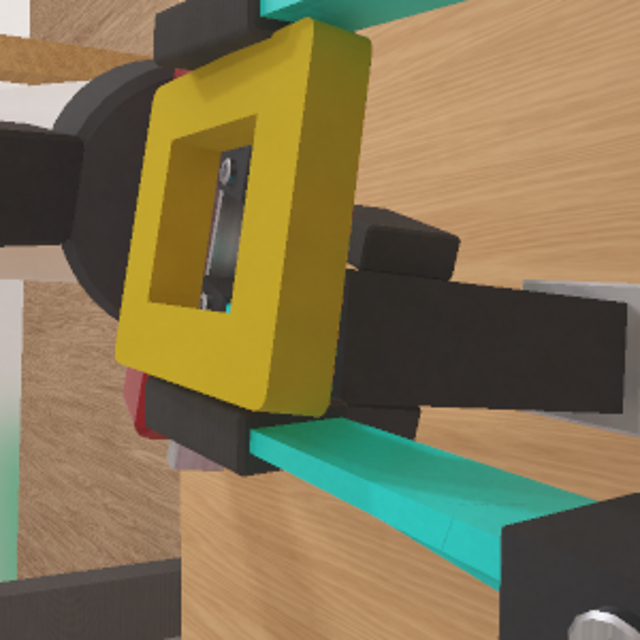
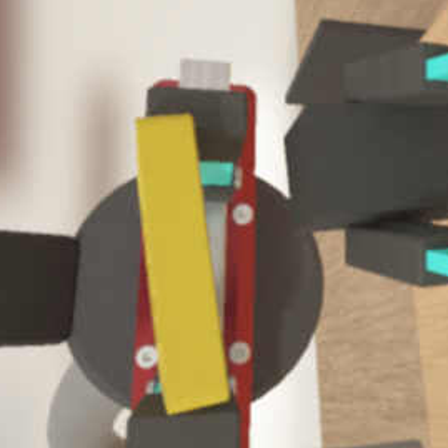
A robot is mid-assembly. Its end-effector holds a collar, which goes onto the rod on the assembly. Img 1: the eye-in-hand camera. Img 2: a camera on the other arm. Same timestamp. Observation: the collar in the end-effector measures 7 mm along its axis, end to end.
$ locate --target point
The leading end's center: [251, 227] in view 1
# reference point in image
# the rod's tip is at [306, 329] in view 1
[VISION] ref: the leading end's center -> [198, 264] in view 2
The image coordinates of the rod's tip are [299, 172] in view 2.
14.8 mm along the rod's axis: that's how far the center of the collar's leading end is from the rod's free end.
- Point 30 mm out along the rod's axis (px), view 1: [89, 311]
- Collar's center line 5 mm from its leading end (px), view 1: [213, 219]
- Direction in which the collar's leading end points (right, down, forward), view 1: [0.90, 0.18, 0.39]
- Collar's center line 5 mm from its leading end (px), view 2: [164, 270]
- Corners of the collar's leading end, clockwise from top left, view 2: [192, 110], [231, 401], [203, 381], [178, 177]
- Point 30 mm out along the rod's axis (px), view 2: [80, 184]
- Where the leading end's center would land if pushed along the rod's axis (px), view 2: [294, 255]
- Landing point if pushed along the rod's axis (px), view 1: [356, 242]
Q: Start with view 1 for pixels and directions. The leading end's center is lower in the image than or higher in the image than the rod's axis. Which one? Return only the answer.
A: Higher
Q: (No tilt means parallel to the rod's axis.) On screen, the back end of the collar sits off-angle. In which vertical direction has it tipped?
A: Up
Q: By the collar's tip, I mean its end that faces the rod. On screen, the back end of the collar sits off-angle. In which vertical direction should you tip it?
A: Down
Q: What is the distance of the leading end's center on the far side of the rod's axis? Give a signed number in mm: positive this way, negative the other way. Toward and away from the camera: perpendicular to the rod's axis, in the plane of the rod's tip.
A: -9
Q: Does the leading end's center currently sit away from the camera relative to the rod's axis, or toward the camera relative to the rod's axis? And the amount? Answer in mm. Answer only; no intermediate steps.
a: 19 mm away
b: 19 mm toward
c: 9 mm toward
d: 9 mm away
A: c
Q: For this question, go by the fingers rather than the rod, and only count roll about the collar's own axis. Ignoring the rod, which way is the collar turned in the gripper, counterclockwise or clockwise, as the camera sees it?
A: It's turned counterclockwise in the gripper.
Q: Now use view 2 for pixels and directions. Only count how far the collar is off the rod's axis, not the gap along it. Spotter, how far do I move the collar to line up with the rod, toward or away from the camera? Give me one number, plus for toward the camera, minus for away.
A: +7 mm
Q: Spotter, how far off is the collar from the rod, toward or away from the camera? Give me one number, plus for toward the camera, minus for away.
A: -7 mm
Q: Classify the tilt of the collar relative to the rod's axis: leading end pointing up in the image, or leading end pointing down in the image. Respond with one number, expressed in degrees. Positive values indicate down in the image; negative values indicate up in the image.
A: -3
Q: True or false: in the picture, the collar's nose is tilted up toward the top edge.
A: True
